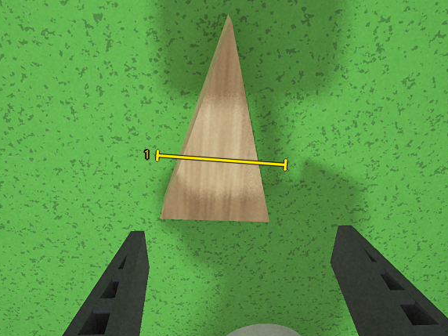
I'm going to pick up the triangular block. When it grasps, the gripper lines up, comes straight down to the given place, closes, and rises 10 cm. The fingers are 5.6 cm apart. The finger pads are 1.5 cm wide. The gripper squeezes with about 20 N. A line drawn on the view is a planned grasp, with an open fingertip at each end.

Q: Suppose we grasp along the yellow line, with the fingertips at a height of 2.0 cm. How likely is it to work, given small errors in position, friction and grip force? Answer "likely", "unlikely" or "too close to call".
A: unlikely
